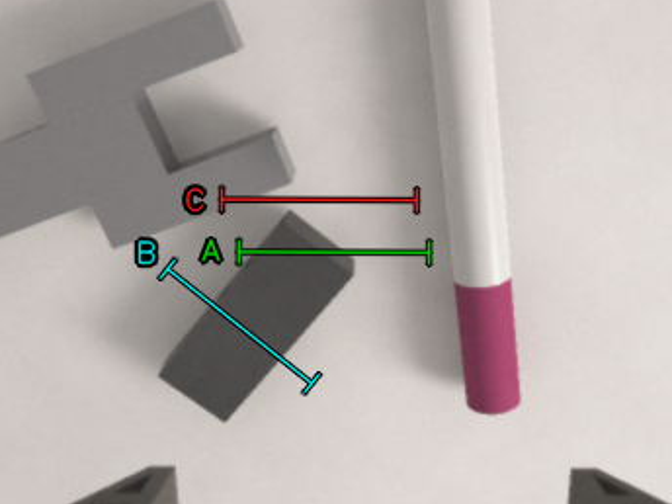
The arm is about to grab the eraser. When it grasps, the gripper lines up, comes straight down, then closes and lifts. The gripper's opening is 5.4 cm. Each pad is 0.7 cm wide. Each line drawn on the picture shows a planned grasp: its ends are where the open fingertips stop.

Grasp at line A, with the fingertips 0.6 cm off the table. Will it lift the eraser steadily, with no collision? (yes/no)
no
